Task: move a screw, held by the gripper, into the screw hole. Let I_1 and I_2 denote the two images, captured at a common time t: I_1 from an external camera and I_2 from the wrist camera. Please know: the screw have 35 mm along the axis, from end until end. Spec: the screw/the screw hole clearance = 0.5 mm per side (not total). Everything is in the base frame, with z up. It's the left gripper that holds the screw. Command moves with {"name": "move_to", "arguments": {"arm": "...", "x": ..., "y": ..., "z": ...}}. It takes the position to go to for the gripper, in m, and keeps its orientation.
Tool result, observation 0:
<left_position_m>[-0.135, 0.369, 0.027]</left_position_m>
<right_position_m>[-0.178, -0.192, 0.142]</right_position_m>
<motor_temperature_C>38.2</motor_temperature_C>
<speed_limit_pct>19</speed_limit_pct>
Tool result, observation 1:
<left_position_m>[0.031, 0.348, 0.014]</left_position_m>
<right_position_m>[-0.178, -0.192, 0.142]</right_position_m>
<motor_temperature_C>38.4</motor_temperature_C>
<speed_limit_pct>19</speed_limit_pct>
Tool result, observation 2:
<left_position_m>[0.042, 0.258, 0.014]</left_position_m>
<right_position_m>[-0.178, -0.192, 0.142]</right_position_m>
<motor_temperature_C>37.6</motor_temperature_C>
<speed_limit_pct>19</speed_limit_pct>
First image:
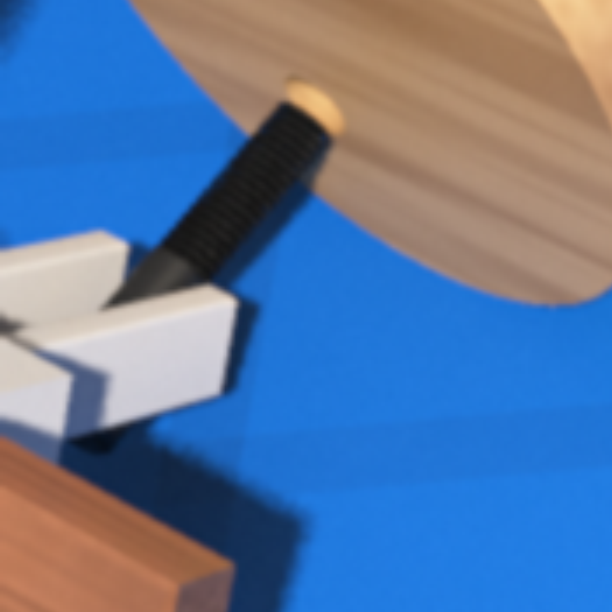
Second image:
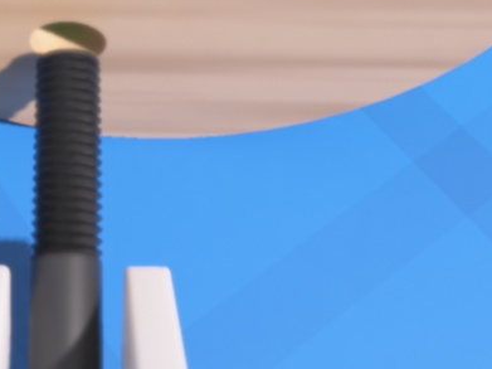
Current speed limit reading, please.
19%

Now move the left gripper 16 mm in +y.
{"name": "move_to", "arguments": {"arm": "left", "x": 0.042, "y": 0.274, "z": 0.014}}

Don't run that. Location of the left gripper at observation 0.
[-0.135, 0.369, 0.027]
